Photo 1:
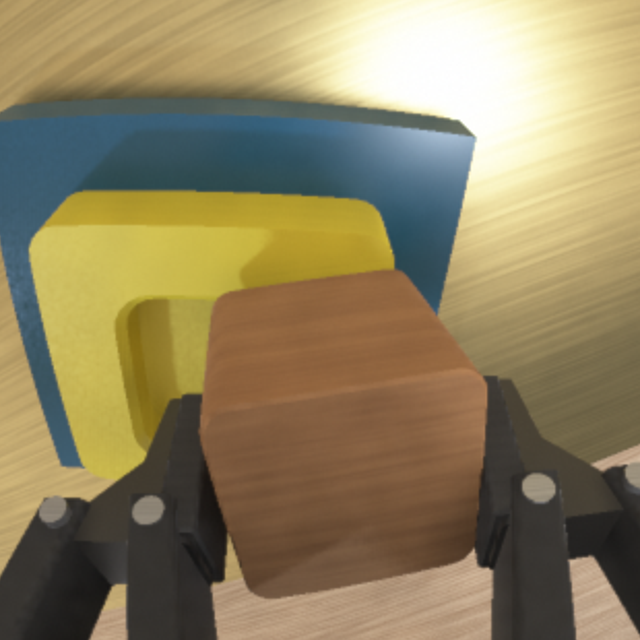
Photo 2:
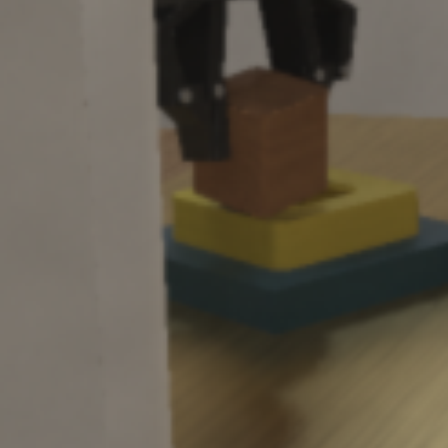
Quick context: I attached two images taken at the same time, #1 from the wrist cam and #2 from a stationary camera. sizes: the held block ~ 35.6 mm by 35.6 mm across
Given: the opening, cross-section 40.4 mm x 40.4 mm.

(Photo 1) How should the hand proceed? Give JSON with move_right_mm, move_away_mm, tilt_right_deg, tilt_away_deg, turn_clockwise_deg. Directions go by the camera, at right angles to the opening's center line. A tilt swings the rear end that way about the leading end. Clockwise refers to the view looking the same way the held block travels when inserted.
{"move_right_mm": -17.6, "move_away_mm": 11.1, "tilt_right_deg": -4, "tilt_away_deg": 10, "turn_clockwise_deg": 9}
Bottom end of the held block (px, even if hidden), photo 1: (320, 367)
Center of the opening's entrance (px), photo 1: (229, 390)
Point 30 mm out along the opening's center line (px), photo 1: (217, 508)
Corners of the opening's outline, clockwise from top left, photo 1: (120, 303), (336, 310), (320, 459), (146, 454)
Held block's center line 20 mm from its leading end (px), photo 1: (336, 429)
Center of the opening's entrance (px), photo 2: (280, 191)
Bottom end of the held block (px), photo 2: (259, 190)
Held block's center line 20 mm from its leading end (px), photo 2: (260, 136)
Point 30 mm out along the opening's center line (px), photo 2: (277, 108)
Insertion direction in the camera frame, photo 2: [0.03, 0.99, 0.13]
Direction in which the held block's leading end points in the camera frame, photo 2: [-0.03, 0.95, 0.31]
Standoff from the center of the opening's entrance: 5.5 mm
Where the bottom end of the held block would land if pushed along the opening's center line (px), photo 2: (260, 205)
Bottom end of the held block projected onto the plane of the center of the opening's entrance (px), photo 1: (319, 350)

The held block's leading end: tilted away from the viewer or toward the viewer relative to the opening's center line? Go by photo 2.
Away

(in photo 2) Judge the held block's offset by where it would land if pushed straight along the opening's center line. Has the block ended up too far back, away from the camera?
No
